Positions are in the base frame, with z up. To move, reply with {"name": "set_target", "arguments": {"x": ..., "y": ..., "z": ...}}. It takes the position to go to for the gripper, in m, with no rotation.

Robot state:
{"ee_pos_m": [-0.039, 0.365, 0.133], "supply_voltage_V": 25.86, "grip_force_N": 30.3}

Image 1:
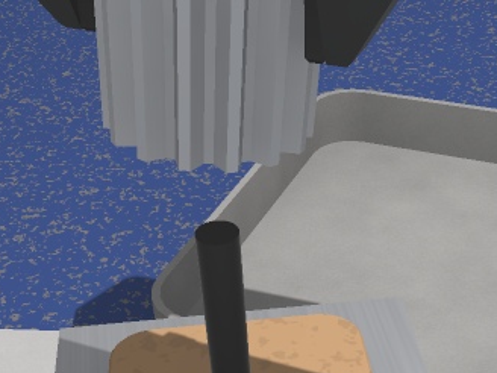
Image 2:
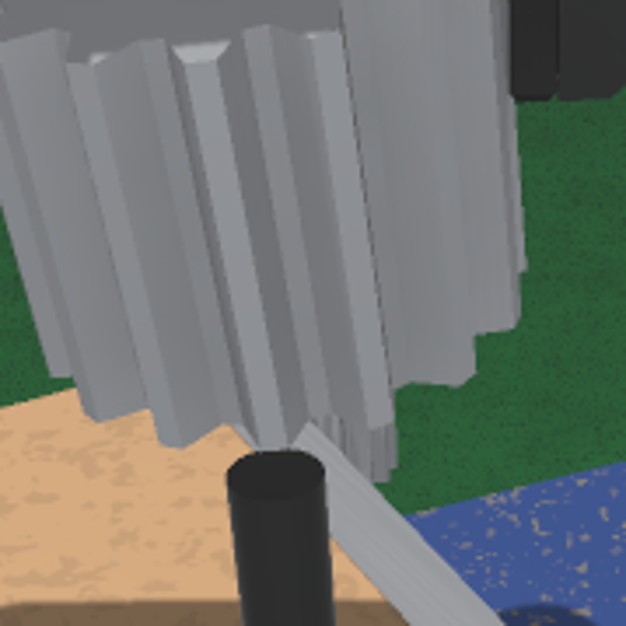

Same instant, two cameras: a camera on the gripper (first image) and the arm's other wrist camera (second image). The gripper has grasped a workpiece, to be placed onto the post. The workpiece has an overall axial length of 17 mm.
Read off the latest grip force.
30.3 N
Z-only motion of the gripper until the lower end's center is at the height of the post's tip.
{"name": "set_target", "arguments": {"x": -0.039, "y": 0.365, "z": 0.122}}
